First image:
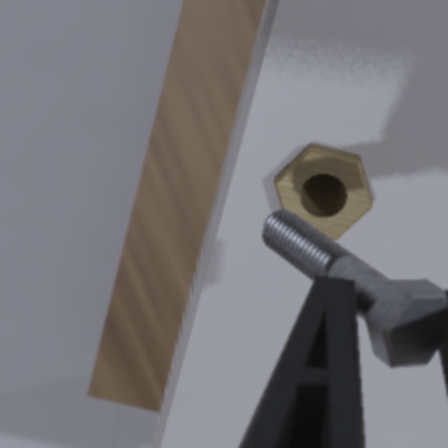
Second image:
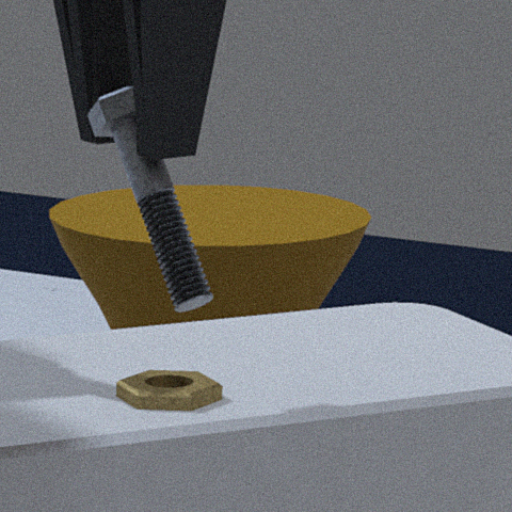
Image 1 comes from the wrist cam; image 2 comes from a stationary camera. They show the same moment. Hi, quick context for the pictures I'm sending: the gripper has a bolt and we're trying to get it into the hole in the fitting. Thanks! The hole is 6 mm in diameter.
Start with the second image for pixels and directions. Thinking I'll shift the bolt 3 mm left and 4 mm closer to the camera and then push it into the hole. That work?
Not yet. That move goes the wrong way. Tilt the bolt's tail end 20° right and 26° closer to the camera, pivoting on its tip. Shift the bolt 3 mm left and 4 mm farther from the camera. Then guide it straight in.
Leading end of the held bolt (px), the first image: (278, 228)
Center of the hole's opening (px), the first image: (323, 195)
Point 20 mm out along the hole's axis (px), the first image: (323, 270)
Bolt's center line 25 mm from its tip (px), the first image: (407, 321)
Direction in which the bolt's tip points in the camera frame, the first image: [-0.54, -0.21, 0.81]
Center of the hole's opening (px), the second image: (169, 381)
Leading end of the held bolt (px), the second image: (194, 304)
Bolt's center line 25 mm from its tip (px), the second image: (126, 114)
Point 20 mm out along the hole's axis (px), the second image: (171, 219)
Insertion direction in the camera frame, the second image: [-0.02, 0.99, 0.15]
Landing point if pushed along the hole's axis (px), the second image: (193, 390)
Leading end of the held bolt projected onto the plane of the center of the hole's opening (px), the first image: (282, 192)

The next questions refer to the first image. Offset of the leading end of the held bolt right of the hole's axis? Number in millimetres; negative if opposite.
-5

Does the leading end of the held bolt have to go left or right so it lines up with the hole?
Right

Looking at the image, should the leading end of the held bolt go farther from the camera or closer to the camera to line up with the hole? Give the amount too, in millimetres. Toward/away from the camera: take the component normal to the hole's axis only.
0 mm
